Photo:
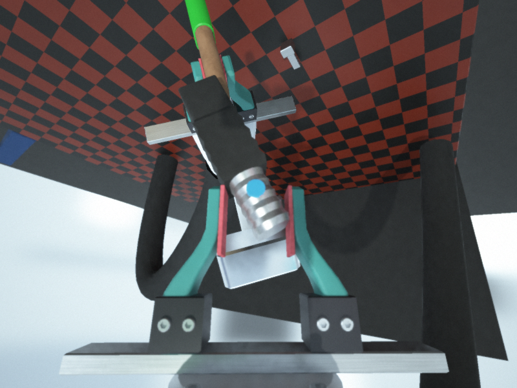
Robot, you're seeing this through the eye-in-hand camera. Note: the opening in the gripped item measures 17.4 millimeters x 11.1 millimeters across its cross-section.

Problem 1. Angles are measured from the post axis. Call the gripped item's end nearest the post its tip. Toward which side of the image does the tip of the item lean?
Left

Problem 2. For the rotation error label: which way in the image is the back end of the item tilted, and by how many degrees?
Right, 12°

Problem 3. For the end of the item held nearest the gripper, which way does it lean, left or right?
right

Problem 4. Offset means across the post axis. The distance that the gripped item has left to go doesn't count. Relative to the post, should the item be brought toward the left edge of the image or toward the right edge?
It should be brought toward the right edge.

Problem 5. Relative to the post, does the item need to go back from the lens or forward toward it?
Back from the lens, 3.3 mm.

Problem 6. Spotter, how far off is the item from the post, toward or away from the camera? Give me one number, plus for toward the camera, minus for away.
+3.3 mm
